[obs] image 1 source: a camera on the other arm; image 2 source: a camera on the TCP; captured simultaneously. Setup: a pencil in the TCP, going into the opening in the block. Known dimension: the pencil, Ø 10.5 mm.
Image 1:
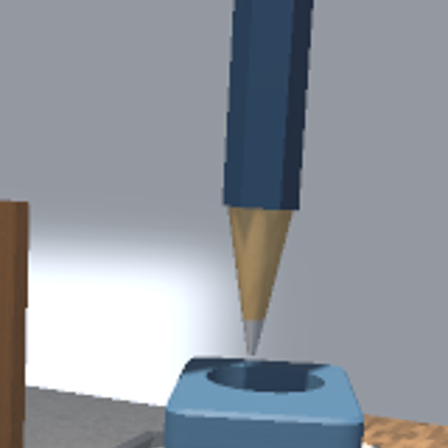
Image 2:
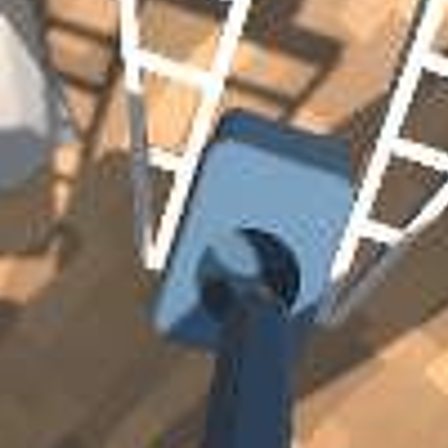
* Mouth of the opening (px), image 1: x=265, y=378
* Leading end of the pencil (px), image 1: x=251, y=355
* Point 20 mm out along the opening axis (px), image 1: x=274, y=238
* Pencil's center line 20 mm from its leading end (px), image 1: x=260, y=213
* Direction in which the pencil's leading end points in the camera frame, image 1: [-0.07, 0.98, 0.17]
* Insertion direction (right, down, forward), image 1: [-0.07, 0.98, 0.17]
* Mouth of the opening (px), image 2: x=248, y=279
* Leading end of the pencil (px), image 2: x=261, y=286
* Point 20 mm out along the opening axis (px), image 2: x=243, y=314
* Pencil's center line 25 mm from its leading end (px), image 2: x=257, y=331
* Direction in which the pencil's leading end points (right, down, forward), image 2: [0.04, -0.30, 0.95]
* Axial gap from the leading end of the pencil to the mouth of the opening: 3.3 mm
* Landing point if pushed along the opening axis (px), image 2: x=261, y=281
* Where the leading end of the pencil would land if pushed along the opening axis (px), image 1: x=249, y=378
